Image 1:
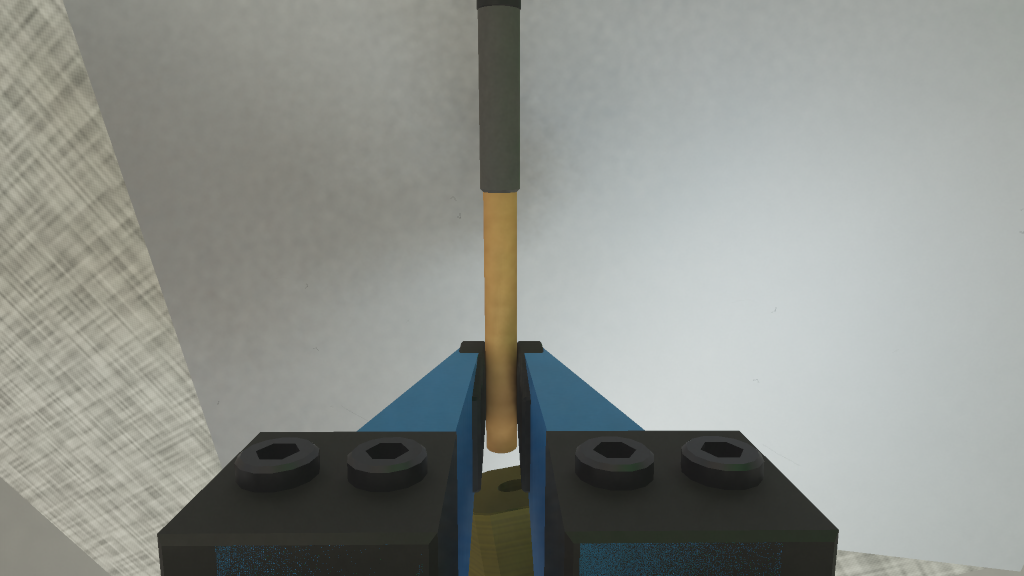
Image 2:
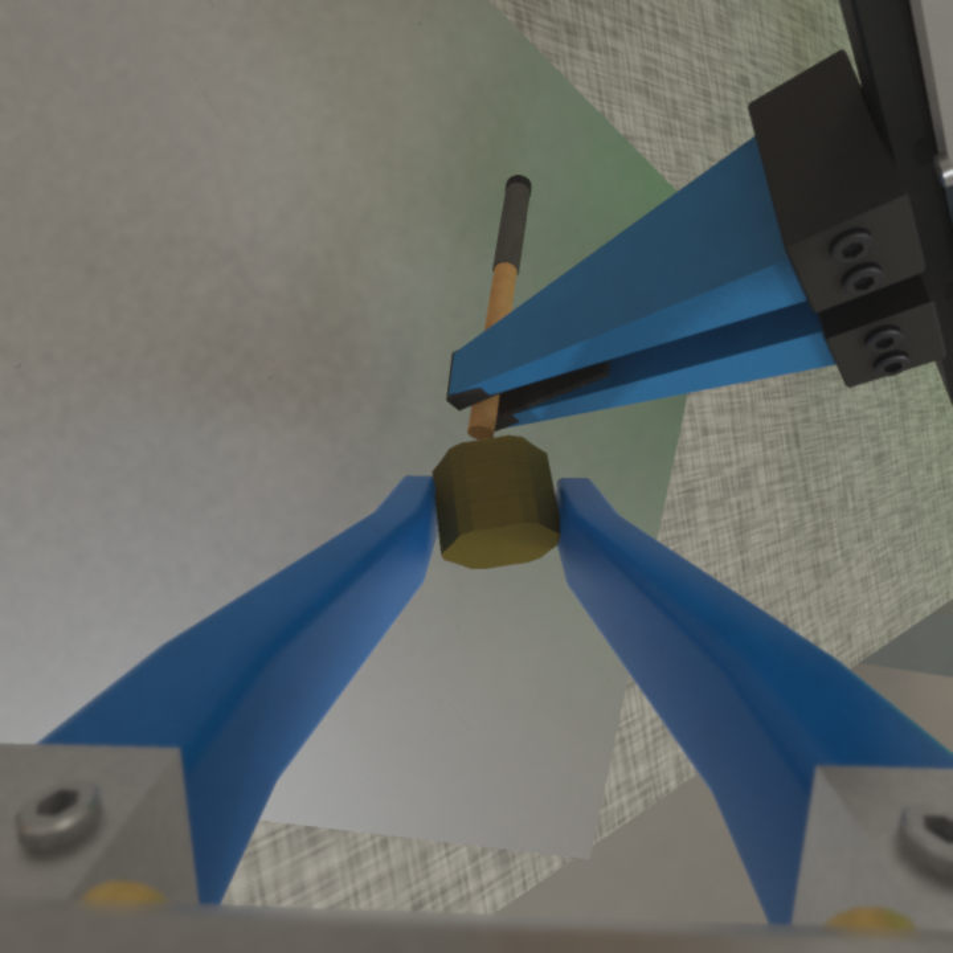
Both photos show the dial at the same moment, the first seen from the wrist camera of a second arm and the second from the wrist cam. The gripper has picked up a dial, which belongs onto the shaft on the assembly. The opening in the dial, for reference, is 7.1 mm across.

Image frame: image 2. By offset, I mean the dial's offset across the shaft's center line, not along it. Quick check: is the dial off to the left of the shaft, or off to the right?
It's off to the right.
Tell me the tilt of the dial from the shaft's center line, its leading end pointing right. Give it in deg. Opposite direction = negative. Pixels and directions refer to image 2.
-15
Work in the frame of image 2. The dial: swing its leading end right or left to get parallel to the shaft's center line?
right
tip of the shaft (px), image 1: (501, 445)
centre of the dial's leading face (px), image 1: (513, 485)
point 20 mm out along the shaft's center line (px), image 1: (502, 524)
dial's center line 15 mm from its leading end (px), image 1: (524, 550)
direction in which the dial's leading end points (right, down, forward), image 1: [-0.17, -0.98, -0.04]
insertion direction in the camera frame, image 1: [0.00, -0.97, -0.23]
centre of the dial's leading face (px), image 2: (489, 464)
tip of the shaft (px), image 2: (480, 433)
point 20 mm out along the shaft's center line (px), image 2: (469, 503)
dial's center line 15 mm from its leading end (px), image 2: (498, 519)
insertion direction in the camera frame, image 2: [0.13, -0.88, 0.46]
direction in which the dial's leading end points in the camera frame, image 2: [-0.12, -0.88, 0.45]
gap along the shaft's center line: 8.5 mm
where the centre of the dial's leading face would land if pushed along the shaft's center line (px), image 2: (493, 435)
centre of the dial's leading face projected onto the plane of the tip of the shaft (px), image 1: (513, 450)
